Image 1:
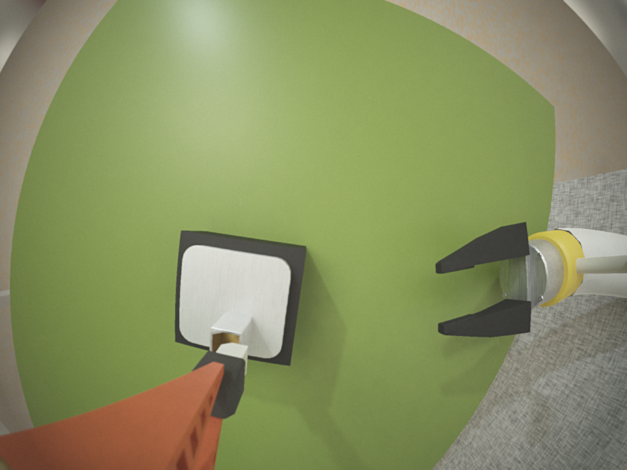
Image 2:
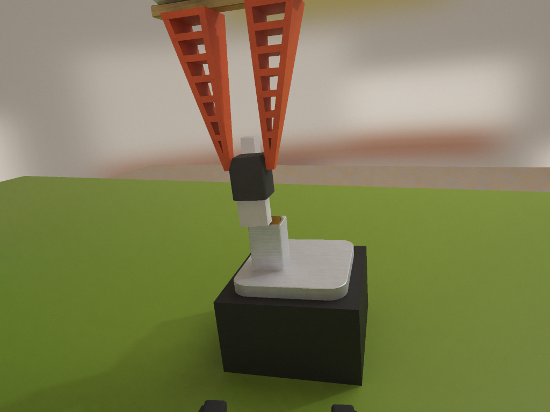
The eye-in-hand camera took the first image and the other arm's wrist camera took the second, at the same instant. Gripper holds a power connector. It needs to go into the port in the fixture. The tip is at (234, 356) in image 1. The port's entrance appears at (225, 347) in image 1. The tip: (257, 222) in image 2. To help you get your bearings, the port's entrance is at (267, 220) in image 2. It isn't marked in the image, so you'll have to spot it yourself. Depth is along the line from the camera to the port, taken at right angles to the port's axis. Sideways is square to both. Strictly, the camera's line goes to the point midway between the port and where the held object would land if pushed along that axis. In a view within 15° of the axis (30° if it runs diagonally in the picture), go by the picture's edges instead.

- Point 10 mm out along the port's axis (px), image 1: (219, 355)
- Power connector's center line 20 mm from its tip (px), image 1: (223, 375)
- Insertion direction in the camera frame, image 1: [-0.04, -0.01, 1.00]
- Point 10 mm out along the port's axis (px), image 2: (265, 204)
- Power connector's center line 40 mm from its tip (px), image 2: (249, 157)
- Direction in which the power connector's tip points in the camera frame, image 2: [0.11, 0.96, 0.27]
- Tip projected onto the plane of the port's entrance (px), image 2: (257, 223)
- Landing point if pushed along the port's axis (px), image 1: (234, 356)
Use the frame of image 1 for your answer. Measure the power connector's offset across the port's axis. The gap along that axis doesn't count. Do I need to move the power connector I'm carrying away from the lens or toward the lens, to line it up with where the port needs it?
I need to move it toward the lens.
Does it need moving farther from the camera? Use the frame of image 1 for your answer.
No.
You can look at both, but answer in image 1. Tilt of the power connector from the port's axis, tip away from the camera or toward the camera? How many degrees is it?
Toward, 2°
